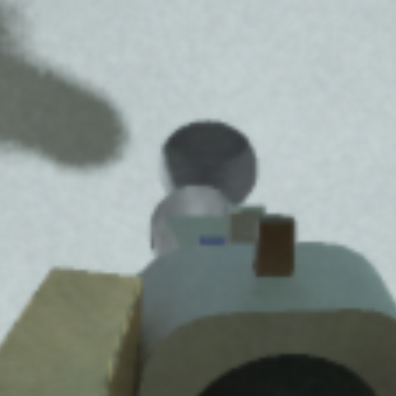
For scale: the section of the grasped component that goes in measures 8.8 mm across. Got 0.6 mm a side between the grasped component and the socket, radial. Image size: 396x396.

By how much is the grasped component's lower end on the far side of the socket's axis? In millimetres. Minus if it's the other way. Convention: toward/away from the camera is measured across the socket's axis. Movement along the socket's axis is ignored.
1

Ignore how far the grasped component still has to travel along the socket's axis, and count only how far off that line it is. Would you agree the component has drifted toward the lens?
No

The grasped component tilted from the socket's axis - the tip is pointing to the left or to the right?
left
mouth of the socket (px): (208, 168)
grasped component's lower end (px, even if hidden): (194, 227)
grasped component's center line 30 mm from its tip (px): (250, 374)
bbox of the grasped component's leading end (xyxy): [150, 186, 238, 268]
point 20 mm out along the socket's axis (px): (204, 244)
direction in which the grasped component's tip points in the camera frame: [-0.21, -0.48, 0.85]
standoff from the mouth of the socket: 13 mm
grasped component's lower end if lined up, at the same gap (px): (205, 215)
